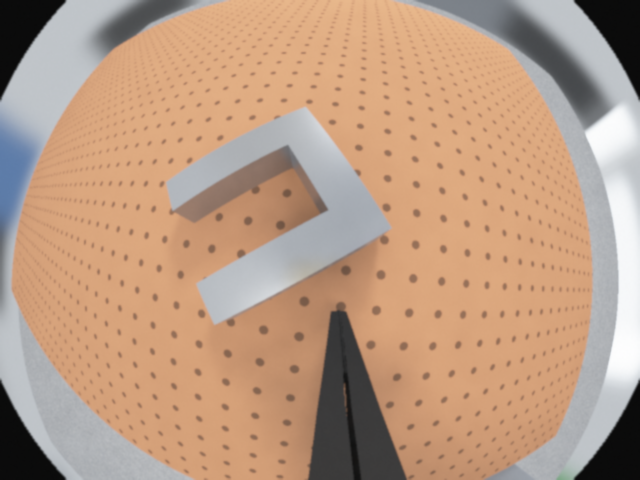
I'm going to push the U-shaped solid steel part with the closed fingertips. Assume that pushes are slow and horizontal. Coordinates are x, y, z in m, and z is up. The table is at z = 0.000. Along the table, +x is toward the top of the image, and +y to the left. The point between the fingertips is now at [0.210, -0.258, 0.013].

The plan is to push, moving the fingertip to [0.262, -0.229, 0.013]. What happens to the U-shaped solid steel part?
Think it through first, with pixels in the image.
The push goes from [337, 315] to [285, 223].
In the image, it goes mostly up.
The center of mass is at [276, 201].
The push's line passes through the center of mass.
Pushing up, through the center of mass, slides it with almost no turn.
Answer: It slides along with almost no turn.
